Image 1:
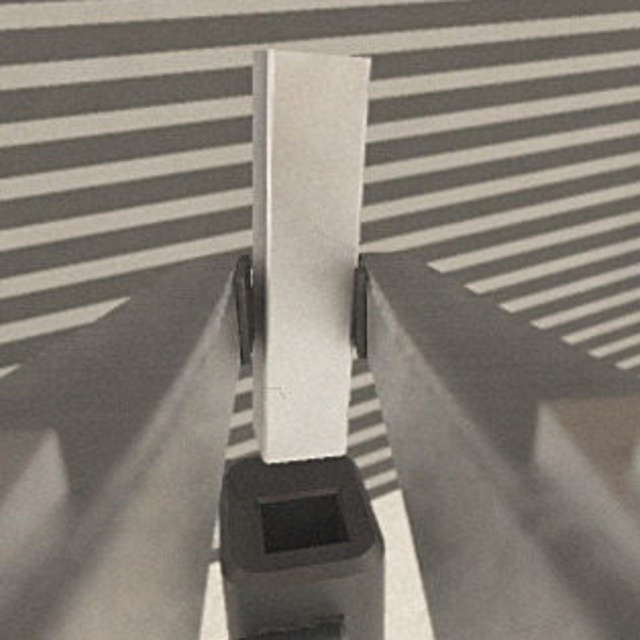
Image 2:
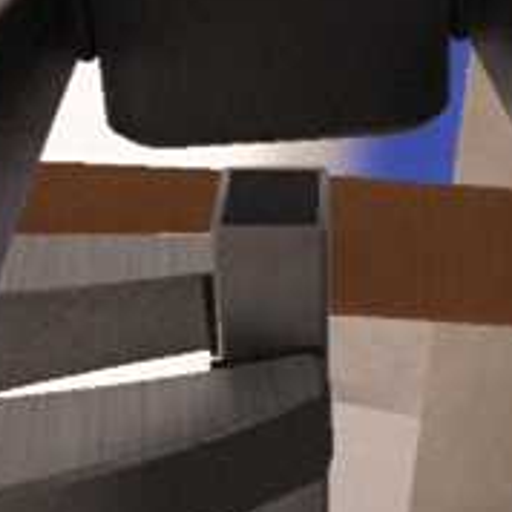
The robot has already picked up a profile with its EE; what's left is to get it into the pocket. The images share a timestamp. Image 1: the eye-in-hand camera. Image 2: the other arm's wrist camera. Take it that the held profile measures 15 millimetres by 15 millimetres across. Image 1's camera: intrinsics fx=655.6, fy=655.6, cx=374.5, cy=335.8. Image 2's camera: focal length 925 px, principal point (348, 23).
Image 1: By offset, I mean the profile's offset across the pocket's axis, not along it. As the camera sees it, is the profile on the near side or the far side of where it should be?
the far side

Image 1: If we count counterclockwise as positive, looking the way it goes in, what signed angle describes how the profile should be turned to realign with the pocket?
-5°

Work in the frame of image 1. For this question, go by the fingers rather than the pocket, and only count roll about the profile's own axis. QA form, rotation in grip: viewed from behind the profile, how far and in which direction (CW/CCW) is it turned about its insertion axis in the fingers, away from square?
11° CCW

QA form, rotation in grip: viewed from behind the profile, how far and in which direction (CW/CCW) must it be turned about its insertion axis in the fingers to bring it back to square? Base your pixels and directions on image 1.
11° CW

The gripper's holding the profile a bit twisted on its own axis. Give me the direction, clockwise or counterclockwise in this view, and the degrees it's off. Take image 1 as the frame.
Counterclockwise, 11°

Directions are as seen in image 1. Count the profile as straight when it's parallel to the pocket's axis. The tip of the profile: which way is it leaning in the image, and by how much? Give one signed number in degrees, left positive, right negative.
4°

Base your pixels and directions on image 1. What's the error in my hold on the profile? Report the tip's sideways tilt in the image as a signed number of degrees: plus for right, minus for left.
-4°

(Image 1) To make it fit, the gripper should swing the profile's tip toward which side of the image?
Right
